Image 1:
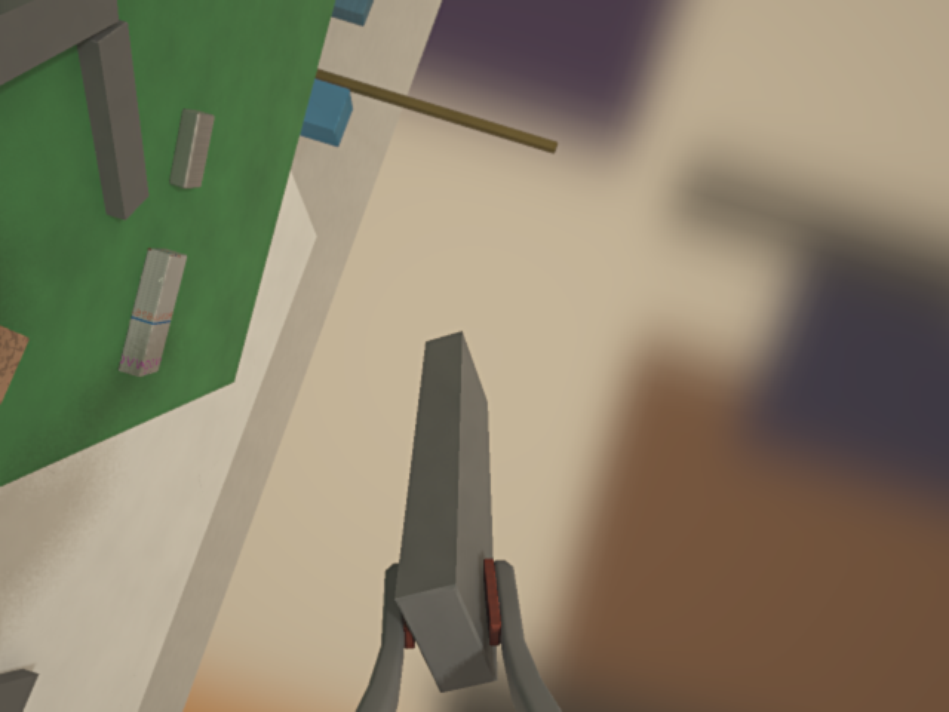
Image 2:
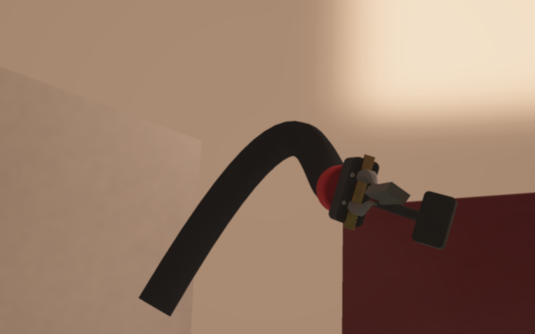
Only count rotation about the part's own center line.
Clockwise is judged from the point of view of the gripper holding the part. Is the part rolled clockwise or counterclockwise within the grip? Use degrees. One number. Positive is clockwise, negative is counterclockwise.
-19
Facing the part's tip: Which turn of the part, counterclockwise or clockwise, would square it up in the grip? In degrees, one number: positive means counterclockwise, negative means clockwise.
19
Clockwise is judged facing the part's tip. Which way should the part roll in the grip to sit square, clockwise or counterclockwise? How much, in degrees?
19 degrees counterclockwise
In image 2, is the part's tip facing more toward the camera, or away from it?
toward
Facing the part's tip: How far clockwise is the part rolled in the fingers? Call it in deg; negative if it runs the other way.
19
